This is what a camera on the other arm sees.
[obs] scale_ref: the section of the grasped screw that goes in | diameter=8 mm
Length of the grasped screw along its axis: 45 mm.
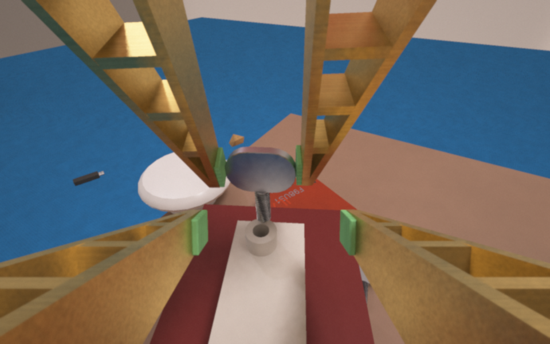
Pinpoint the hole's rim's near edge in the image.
[261, 237]

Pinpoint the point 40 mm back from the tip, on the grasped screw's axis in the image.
[259, 159]

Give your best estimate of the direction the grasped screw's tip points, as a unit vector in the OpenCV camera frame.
[0.03, 0.79, 0.61]

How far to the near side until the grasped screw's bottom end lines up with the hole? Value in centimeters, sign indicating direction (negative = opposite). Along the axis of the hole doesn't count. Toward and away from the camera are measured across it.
0.71

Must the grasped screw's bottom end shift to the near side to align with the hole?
Yes

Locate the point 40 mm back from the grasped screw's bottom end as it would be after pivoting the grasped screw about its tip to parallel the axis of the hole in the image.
[260, 159]

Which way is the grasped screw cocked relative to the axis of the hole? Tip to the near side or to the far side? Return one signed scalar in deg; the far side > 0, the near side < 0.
0

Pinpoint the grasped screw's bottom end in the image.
[263, 217]

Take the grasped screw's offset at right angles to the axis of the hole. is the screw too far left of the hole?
no

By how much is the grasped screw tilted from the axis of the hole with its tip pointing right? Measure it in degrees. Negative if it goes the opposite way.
1

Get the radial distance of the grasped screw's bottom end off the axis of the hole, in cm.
0.74 cm
